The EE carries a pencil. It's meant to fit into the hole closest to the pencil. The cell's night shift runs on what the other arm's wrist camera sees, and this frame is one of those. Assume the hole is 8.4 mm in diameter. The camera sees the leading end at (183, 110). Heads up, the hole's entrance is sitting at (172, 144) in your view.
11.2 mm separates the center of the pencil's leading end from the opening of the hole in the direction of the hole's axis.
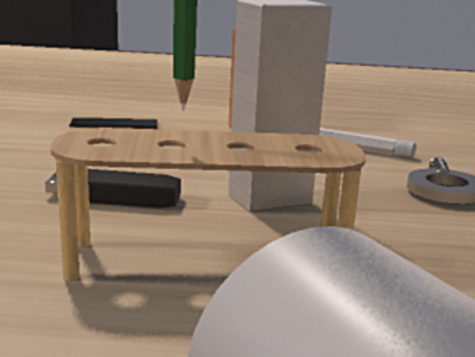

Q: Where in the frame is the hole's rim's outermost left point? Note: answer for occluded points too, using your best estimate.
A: (158, 143)
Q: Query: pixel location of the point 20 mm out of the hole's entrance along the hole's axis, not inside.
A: (173, 76)
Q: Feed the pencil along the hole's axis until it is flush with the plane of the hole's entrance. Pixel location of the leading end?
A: (182, 148)
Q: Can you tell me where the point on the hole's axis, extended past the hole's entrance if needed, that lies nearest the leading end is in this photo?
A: (172, 106)
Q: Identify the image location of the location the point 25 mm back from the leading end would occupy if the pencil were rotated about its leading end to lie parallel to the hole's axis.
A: (184, 19)
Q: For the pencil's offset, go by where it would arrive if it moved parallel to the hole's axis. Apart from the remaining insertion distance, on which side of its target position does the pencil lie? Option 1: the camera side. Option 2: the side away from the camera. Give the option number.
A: 1
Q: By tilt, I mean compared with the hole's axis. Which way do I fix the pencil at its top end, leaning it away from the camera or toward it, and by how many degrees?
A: Away from the camera, 17°
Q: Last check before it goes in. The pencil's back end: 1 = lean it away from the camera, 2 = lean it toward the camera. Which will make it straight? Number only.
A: 1
